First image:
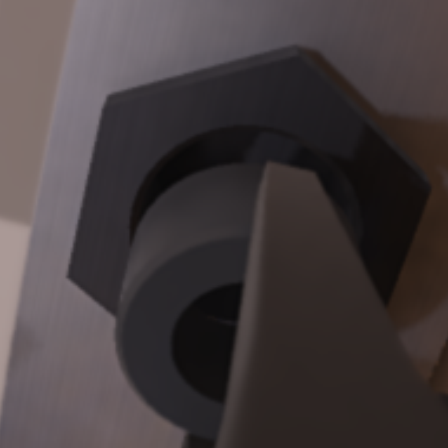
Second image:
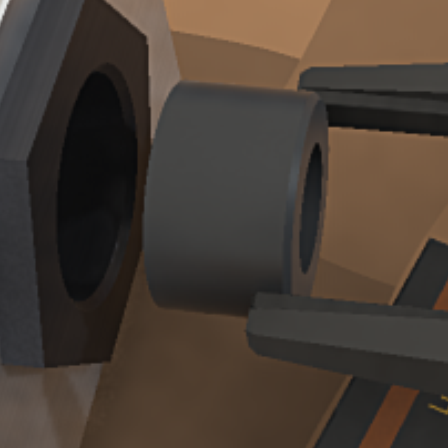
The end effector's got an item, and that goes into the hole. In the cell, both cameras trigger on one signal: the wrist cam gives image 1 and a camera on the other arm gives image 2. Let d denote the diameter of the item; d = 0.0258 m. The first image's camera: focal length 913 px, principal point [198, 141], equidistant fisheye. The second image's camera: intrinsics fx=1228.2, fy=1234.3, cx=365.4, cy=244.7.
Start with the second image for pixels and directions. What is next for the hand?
It's lined up and straight, so slide it straight in.
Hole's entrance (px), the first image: [245, 235]
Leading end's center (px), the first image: [244, 270]
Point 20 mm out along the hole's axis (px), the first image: [246, 323]
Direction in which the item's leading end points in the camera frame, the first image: [0.04, -0.36, 0.93]
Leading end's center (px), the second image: [176, 194]
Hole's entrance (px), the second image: [100, 188]
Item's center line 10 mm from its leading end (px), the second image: [263, 203]
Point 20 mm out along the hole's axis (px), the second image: [273, 204]
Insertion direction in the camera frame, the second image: [-0.99, -0.10, 0.10]
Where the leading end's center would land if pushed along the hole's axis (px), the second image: [100, 187]
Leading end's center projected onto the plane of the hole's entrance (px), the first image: [244, 234]
